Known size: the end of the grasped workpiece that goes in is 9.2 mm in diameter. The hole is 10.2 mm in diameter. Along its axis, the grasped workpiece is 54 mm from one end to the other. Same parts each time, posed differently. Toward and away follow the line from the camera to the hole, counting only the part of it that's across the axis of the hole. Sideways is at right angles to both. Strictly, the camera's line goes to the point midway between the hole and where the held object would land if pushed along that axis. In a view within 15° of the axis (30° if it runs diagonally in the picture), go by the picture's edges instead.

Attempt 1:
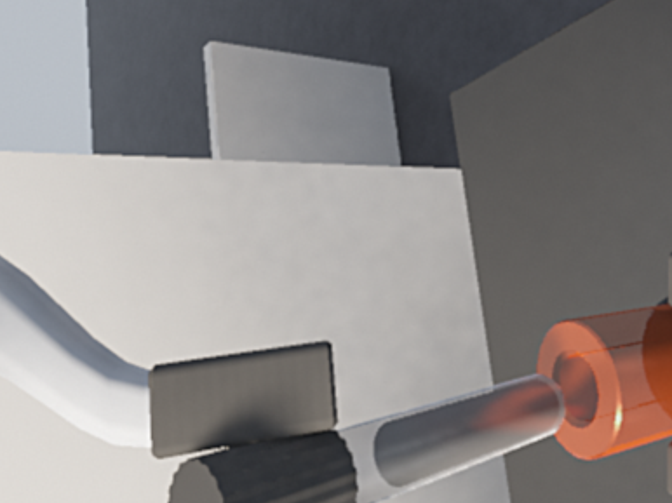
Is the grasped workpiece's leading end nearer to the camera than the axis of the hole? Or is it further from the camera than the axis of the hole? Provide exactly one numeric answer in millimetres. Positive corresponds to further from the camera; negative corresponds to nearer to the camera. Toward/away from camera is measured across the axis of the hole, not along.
3.1

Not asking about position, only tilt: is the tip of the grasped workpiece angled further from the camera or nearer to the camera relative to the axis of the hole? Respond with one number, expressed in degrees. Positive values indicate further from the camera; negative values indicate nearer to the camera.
17

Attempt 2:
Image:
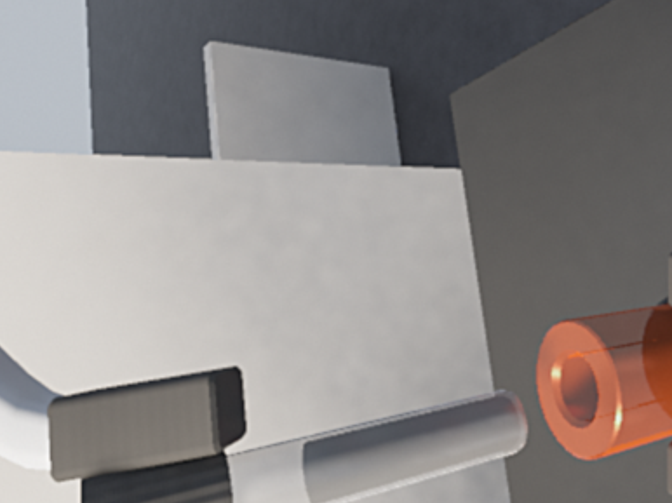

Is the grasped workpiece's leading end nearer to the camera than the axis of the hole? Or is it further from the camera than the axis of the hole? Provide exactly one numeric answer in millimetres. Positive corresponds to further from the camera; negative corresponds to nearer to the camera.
3.6

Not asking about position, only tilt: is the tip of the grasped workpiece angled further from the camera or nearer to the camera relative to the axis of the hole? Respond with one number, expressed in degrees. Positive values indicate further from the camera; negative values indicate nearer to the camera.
-4

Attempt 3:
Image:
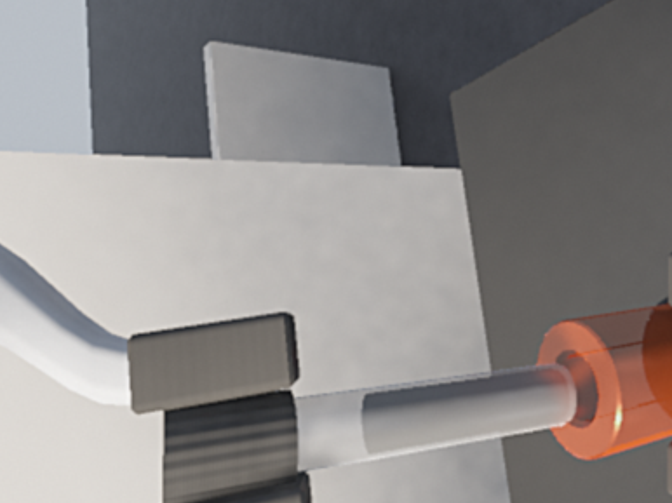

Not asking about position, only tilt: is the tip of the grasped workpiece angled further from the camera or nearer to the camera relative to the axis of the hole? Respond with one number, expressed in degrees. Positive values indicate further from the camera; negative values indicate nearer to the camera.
-7

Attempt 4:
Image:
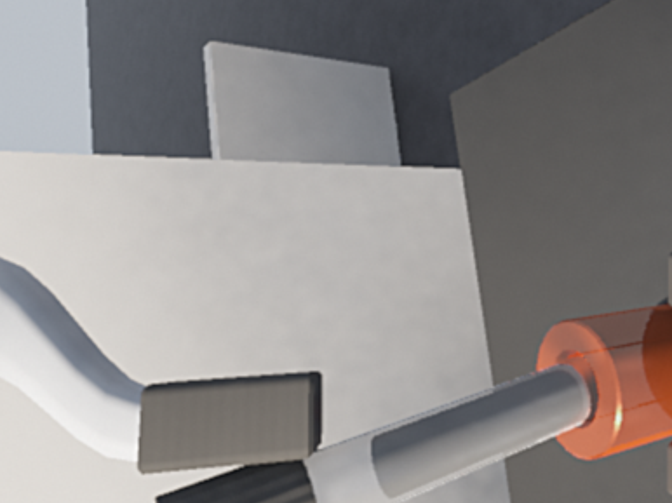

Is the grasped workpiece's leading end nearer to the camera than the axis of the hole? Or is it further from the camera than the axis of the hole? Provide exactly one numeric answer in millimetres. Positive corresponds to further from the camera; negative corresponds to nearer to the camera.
-4.2

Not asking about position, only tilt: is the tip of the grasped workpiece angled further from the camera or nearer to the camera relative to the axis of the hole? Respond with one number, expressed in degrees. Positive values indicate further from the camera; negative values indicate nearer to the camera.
-3

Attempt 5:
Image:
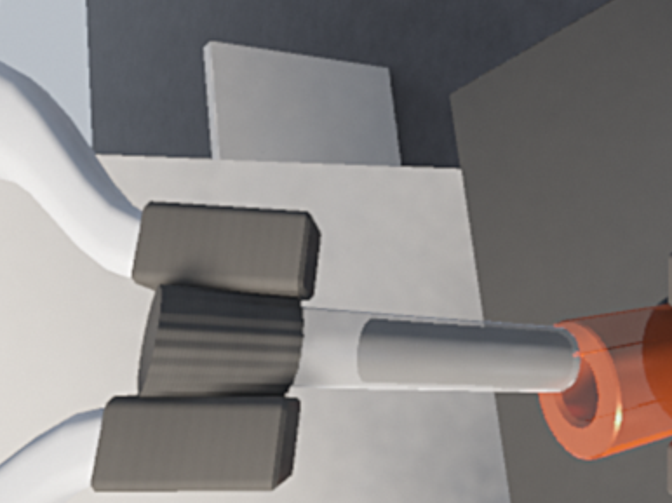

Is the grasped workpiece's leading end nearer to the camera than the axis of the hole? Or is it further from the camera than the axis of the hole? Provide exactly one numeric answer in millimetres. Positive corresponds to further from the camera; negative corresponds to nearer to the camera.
-5.9

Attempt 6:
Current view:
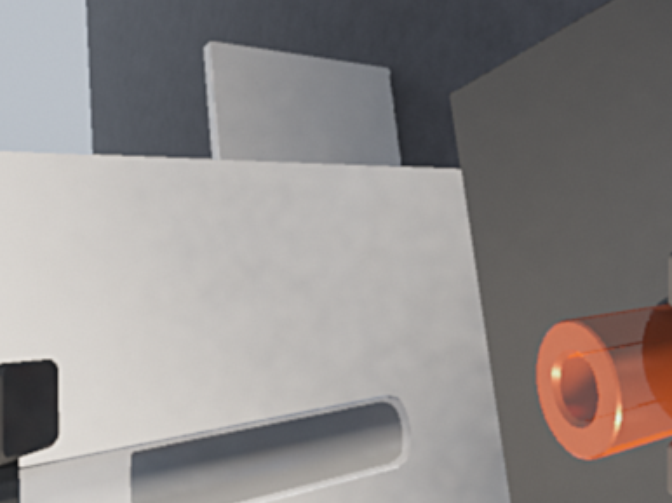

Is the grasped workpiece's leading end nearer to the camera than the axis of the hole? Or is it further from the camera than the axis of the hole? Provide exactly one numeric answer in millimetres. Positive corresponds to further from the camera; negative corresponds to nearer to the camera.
0.0

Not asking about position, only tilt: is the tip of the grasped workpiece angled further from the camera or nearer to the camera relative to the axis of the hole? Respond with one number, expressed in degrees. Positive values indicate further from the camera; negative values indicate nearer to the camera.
0

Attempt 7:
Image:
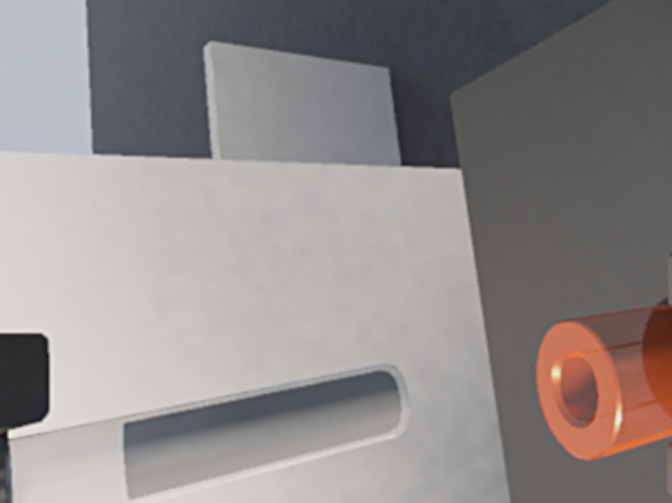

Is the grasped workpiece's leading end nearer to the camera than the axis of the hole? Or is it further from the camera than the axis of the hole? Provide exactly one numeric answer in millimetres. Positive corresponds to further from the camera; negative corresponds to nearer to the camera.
-3.0

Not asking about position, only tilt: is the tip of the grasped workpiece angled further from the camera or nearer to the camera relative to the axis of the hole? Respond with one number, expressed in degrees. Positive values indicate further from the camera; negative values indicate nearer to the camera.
-1
